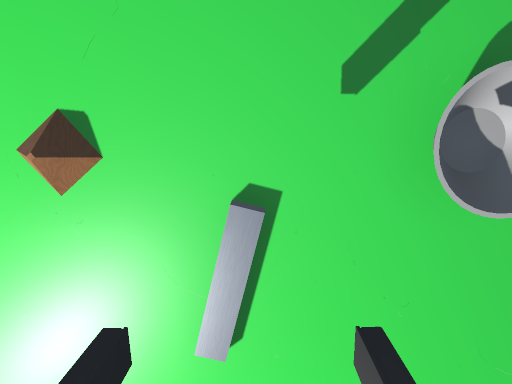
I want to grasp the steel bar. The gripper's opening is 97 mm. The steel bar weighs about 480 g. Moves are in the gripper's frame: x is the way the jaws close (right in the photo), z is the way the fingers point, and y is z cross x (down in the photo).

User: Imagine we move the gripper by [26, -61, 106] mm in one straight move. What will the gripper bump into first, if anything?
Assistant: Nothing

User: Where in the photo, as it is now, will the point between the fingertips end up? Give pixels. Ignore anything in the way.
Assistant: [283, 171]

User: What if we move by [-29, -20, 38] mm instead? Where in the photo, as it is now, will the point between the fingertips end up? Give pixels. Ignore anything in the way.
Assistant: [191, 264]

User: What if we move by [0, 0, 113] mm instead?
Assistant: [250, 246]

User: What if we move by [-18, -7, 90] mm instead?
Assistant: [225, 248]
